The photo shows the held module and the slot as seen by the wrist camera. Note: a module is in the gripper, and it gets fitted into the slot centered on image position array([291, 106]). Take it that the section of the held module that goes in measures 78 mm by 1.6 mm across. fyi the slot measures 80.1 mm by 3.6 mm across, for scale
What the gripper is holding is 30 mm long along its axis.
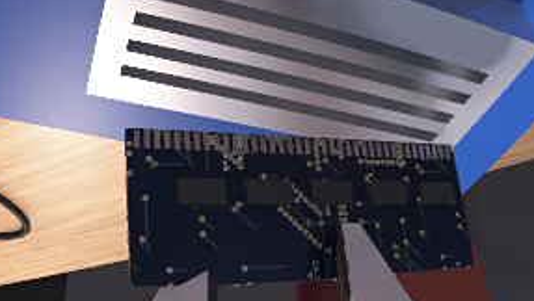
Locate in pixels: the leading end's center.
[308, 138]
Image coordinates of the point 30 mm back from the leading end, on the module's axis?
[325, 278]
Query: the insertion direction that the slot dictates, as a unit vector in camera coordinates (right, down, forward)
[-0.06, -0.78, 0.63]
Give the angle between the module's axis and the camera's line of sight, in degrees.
70°
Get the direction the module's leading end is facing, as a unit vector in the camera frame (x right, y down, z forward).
[-0.10, -0.94, 0.34]
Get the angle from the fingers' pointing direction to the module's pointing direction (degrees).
30°
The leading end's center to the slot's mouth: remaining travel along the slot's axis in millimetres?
13 mm
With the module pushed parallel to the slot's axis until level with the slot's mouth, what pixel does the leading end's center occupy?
[303, 94]
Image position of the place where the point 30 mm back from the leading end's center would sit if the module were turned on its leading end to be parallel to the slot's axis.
[322, 264]
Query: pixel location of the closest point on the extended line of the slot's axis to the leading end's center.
[296, 149]
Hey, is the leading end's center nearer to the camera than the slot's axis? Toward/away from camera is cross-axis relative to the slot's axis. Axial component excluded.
Yes
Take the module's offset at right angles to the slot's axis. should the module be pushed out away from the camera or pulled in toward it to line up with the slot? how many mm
pushed out away from the camera, 3 mm
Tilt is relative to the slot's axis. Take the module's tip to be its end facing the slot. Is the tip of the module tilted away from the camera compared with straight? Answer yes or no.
no
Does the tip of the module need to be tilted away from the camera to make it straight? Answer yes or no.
yes
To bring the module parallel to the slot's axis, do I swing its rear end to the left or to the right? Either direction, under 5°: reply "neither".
neither
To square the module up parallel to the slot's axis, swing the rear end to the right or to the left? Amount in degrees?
Left, 1°
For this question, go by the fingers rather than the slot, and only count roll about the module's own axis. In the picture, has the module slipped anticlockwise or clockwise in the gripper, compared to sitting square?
clockwise
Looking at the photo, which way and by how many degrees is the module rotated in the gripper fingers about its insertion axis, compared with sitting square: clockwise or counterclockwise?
clockwise, 23°
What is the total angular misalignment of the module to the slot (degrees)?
19°
